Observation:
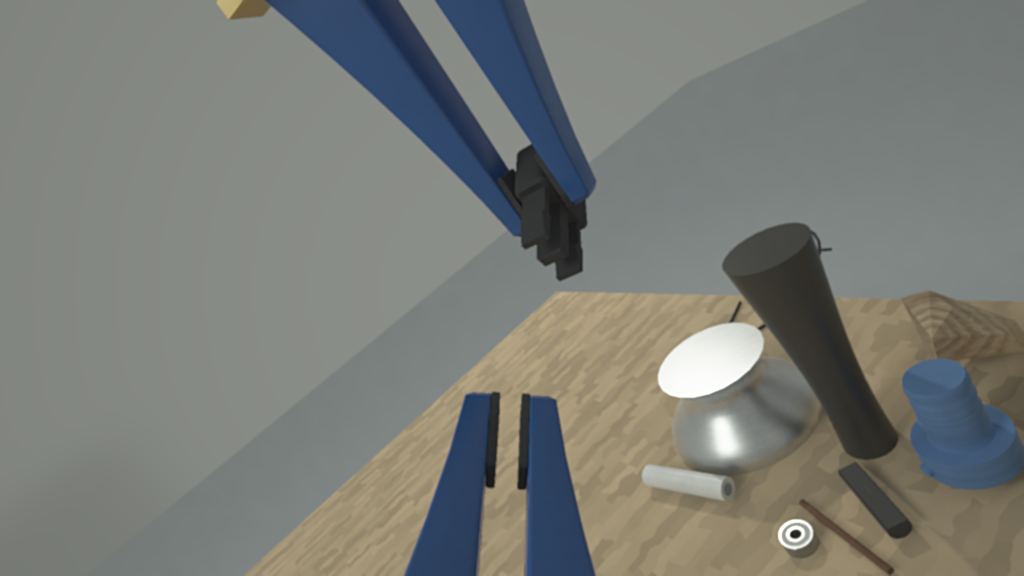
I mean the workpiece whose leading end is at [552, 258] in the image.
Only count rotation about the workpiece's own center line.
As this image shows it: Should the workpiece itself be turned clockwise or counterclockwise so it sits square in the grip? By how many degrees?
Counterclockwise, 4°
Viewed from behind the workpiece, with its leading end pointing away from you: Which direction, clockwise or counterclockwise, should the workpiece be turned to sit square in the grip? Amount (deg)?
Clockwise, 4°
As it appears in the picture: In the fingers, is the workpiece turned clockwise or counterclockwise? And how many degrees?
Clockwise, 4°
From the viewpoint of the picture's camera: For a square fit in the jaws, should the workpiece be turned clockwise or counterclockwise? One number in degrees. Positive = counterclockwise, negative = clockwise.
4
